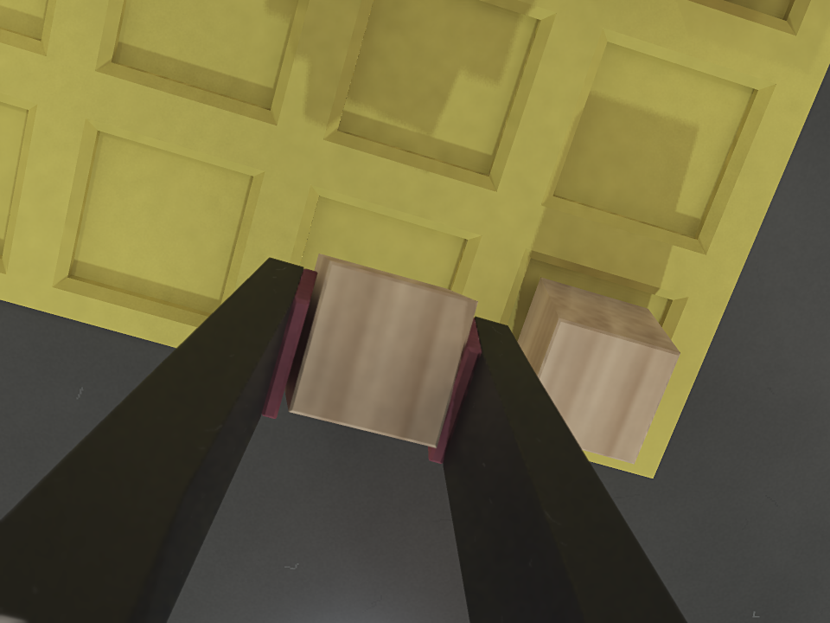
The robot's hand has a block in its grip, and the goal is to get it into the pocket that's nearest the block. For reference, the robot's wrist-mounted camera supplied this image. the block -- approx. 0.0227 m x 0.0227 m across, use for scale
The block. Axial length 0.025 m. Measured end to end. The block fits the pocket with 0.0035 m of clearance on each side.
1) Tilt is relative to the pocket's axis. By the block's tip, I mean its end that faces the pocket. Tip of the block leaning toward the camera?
No
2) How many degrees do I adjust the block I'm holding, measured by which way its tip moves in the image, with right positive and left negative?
7°
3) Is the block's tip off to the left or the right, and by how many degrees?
The left, 7°
